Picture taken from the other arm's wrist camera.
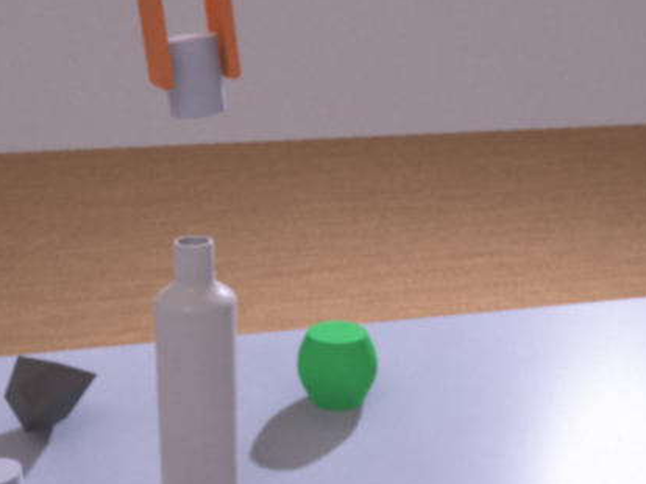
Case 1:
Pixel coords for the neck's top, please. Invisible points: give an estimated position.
(193, 240)
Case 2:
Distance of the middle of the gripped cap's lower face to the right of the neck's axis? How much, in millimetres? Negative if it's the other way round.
+3.0
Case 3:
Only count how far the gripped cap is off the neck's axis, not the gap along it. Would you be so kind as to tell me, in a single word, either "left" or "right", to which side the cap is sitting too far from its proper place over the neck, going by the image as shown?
right
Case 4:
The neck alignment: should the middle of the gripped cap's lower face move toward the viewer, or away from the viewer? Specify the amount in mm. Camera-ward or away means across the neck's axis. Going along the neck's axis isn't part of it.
toward, 0.6 mm
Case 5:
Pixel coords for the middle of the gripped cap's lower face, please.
(198, 113)
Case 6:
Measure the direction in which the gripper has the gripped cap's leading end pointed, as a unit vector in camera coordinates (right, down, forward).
[0.11, 0.96, 0.26]
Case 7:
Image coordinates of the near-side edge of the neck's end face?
(193, 246)
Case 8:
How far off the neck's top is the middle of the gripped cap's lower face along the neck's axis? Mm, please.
44.1 mm
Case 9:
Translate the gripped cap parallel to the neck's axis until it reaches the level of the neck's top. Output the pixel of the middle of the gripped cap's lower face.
(202, 240)
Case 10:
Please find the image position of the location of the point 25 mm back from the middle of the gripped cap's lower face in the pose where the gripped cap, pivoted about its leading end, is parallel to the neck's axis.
(196, 37)
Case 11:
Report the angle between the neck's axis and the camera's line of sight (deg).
74°
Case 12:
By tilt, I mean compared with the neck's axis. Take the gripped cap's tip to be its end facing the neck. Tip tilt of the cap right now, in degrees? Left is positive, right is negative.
-6°
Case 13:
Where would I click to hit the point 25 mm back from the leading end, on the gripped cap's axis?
(188, 38)
